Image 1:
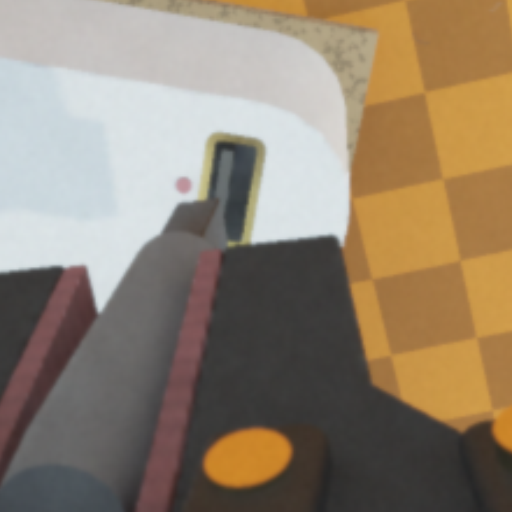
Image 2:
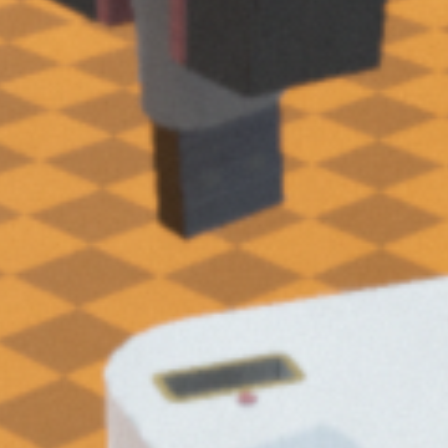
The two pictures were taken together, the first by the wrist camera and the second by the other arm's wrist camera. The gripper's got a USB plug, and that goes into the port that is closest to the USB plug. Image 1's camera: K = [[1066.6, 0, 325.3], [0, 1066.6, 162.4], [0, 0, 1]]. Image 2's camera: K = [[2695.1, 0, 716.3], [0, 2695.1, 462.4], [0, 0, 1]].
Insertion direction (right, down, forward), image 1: [0.00, -0.35, 0.94]
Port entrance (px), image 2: [228, 377]
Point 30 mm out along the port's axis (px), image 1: [200, 317]
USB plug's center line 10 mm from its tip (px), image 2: [216, 121]
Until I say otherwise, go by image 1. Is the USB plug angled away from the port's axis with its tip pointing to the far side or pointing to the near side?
Far side
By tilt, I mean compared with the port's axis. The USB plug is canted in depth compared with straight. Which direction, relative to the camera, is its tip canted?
Away from the camera
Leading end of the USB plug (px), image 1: [208, 254]
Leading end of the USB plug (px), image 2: [222, 214]
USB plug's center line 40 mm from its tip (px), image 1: [106, 483]
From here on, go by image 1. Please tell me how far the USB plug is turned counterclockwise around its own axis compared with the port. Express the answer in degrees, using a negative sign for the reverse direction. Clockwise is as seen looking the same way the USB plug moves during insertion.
18
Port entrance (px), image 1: [228, 192]
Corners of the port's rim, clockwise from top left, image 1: [215, 139], [258, 146], [242, 243], [200, 236]
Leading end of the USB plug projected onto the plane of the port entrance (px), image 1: [224, 188]
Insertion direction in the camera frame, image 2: [-0.06, 0.87, 0.48]
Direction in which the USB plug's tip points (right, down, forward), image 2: [-0.05, 0.83, 0.56]
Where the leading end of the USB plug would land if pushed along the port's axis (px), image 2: [226, 381]
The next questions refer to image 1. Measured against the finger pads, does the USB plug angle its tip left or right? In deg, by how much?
Right, 2°
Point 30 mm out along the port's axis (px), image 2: [220, 94]
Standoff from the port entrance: 18 mm
